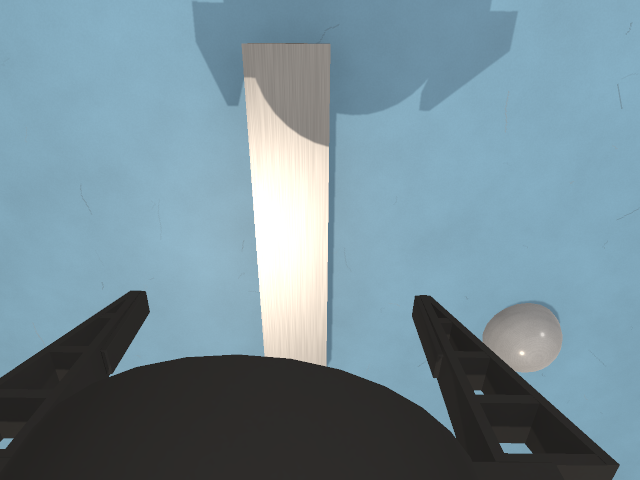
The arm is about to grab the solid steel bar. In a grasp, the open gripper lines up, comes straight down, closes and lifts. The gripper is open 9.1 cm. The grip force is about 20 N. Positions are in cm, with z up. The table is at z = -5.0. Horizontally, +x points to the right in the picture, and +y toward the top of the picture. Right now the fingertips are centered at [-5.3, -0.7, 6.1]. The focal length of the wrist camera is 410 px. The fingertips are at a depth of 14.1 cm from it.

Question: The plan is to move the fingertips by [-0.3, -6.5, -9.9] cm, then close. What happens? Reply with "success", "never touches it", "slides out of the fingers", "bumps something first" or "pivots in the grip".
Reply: pivots in the grip
